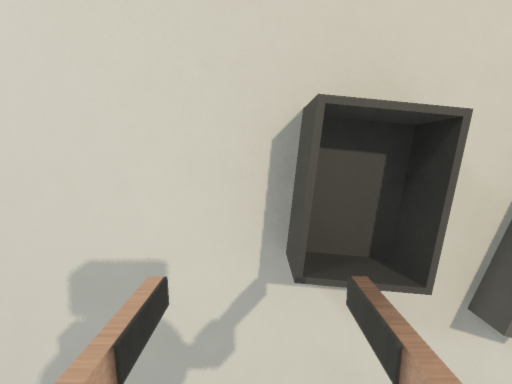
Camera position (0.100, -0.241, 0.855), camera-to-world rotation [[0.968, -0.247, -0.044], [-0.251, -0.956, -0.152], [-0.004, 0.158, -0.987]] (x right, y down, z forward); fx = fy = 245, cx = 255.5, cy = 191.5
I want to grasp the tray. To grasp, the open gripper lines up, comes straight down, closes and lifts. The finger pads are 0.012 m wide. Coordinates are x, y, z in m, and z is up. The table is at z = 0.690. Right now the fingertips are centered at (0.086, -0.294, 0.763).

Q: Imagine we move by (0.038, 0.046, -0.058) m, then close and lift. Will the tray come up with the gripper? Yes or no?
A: Yes

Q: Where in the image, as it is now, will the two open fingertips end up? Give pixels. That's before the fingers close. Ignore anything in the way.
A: (239, 155) and (359, 154)

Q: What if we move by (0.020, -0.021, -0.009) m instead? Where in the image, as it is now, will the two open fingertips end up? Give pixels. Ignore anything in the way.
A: (232, 311) and (393, 311)

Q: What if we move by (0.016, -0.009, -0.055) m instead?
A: (227, 248) and (342, 248)

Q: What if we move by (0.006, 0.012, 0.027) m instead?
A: (140, 302) and (392, 302)

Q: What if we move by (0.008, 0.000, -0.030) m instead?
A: (203, 255) and (341, 254)

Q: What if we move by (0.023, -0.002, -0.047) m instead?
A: (234, 240) and (356, 240)

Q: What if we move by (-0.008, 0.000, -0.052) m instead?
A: (186, 246) and (302, 246)
